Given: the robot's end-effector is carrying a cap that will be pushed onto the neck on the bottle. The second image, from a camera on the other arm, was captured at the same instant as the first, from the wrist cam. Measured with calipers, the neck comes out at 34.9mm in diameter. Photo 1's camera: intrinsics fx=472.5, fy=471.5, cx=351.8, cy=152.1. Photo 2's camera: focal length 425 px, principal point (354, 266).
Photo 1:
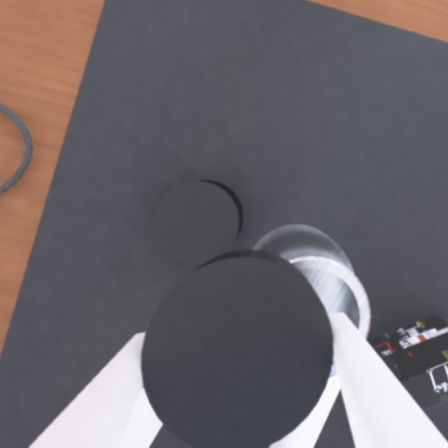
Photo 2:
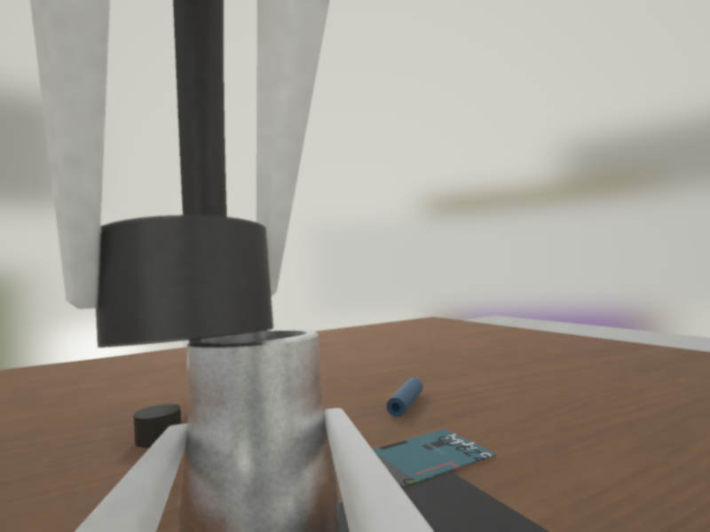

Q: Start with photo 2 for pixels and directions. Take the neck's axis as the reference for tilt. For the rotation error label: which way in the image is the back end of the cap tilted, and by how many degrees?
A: Left, 1.7°

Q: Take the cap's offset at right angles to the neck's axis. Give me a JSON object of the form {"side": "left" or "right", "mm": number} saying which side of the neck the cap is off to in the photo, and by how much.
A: {"side": "left", "mm": 15.7}

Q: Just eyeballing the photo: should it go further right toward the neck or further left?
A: It should go further right.

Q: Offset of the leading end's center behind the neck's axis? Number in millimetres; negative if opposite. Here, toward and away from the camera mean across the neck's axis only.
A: -7.1

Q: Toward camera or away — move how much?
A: 7.1 mm away from the camera.

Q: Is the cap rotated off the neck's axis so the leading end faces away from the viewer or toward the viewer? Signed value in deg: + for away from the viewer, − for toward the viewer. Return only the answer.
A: -3.6
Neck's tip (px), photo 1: (309, 320)
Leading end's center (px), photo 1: (246, 325)
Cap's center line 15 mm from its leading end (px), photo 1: (243, 339)
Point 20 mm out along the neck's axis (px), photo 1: (317, 343)
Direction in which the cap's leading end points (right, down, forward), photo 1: [-0.18, 0.14, 0.98]
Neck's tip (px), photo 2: (254, 336)
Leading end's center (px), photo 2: (191, 337)
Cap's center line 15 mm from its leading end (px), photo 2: (188, 277)
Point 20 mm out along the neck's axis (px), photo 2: (251, 263)
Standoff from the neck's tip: 1.5 mm
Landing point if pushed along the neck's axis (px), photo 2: (191, 343)
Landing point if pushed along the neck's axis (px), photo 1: (246, 324)
